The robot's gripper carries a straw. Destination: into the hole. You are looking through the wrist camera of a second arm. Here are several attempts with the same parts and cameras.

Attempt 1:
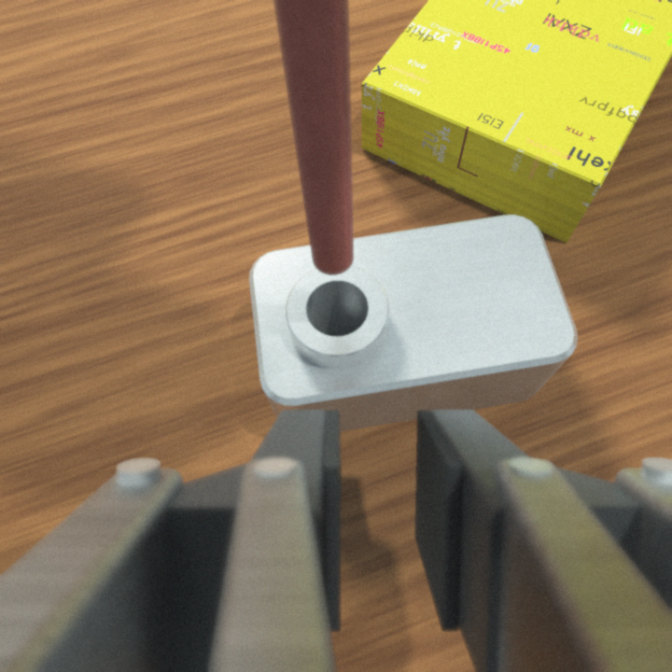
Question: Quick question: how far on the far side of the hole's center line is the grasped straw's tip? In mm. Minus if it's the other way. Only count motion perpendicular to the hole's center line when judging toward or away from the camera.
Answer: 0.0
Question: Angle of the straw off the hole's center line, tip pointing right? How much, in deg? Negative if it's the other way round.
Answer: 0
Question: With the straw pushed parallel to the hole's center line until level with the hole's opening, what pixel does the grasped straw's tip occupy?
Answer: [337, 307]

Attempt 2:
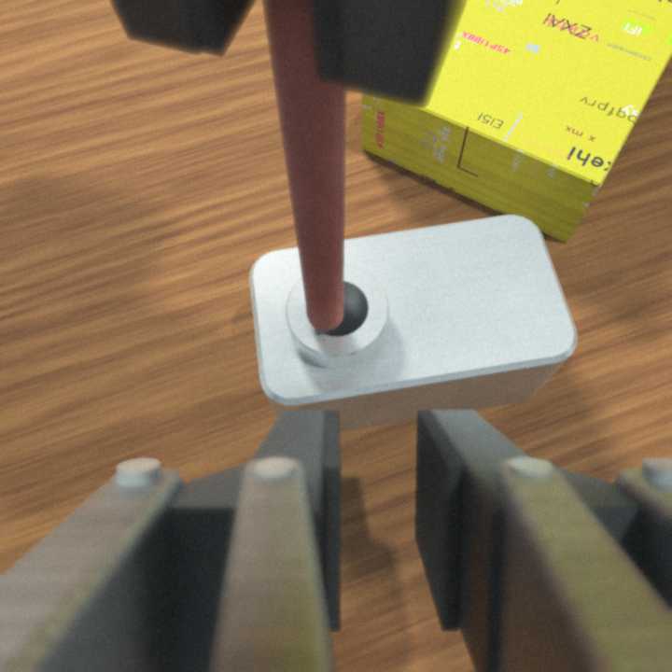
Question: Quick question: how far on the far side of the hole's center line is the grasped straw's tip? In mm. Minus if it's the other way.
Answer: -2.5
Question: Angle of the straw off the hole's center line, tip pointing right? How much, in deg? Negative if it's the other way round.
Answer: -1
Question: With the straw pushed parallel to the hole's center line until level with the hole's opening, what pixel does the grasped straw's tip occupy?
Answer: [326, 318]

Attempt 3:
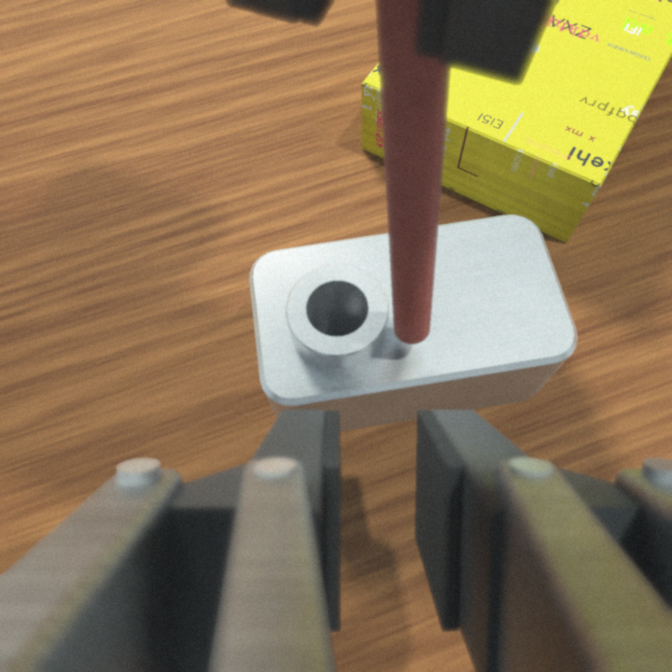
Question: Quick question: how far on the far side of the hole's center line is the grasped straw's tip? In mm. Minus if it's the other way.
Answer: -5.0
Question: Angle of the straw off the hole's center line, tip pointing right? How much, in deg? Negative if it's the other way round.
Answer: 4
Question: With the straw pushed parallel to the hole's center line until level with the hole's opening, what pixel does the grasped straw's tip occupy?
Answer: [411, 331]

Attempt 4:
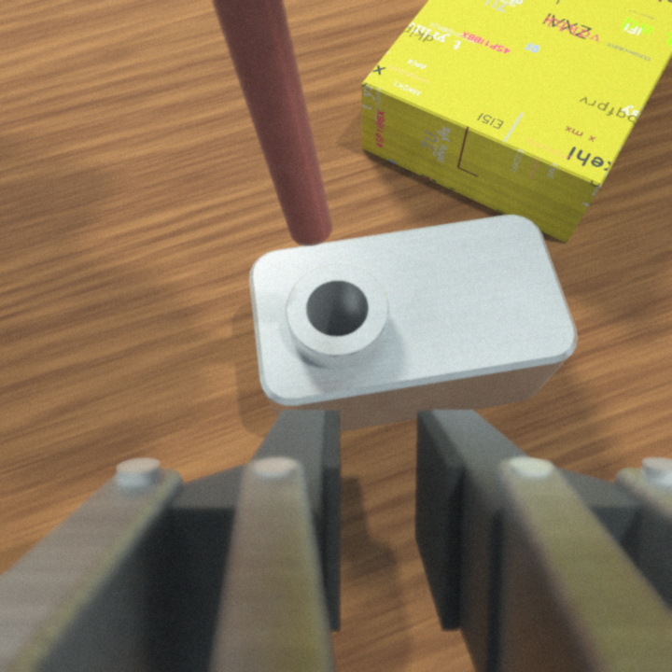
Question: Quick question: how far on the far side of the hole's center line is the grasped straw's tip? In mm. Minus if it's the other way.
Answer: 3.5
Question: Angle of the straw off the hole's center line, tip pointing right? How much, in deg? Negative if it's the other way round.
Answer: 5
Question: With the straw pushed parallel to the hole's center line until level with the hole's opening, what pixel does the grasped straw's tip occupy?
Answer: [320, 296]

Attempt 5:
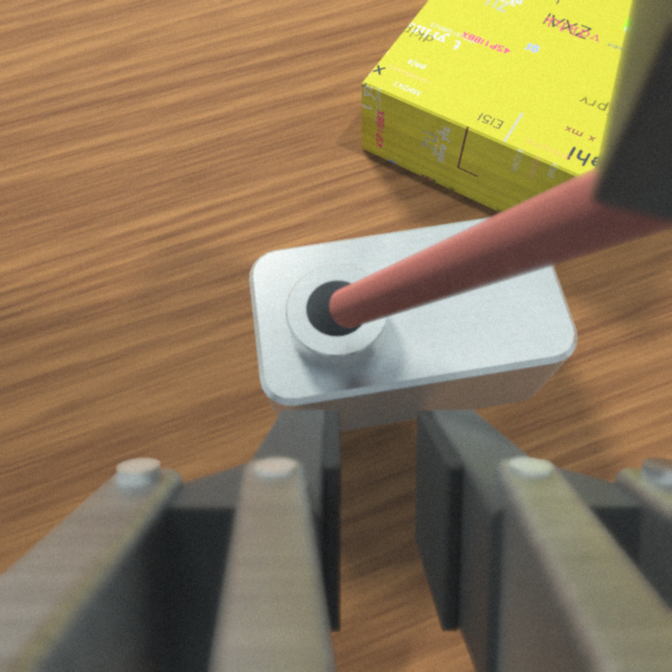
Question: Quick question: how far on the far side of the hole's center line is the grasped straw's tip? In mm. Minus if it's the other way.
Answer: -7.8
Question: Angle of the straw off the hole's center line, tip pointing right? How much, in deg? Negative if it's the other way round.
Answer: -25
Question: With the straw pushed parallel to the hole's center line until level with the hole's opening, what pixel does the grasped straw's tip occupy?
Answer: [349, 337]

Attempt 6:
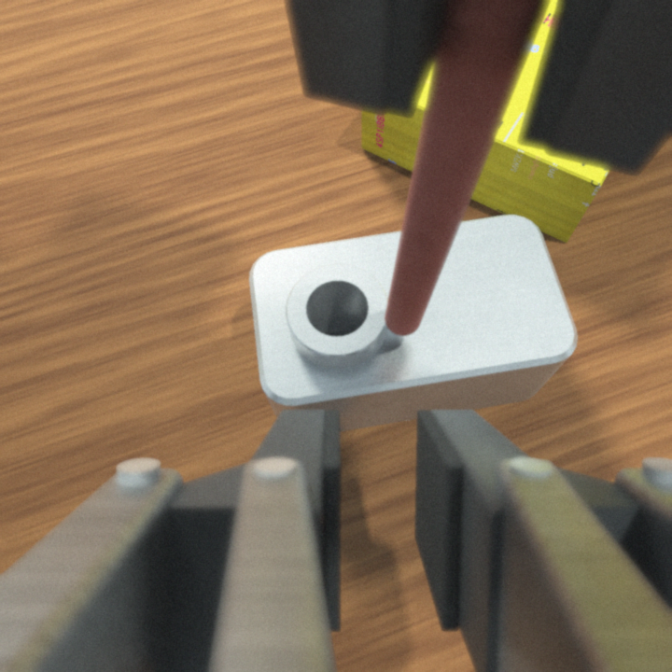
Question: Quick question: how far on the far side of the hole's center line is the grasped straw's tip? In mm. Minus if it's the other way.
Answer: -3.3
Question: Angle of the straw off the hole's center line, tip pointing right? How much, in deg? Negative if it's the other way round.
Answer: -1
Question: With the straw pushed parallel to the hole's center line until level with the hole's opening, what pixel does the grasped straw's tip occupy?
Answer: [402, 322]
